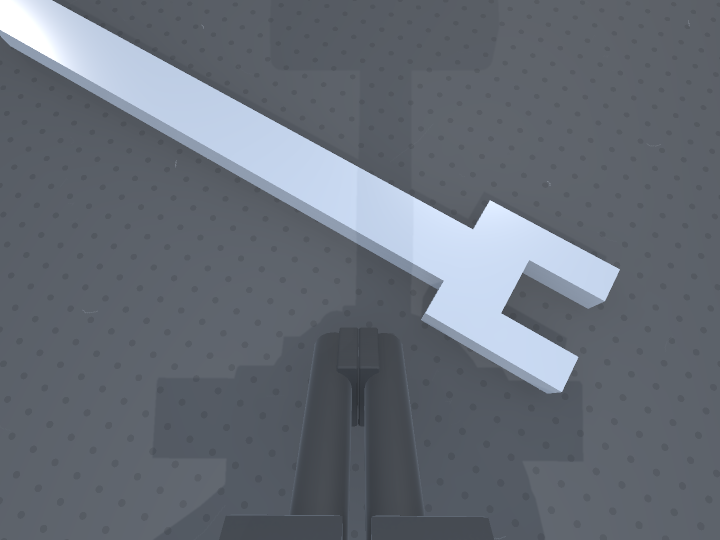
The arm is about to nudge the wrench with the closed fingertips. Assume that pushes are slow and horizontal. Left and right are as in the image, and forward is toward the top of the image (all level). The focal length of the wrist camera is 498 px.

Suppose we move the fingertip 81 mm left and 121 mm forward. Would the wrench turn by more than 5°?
Yes.
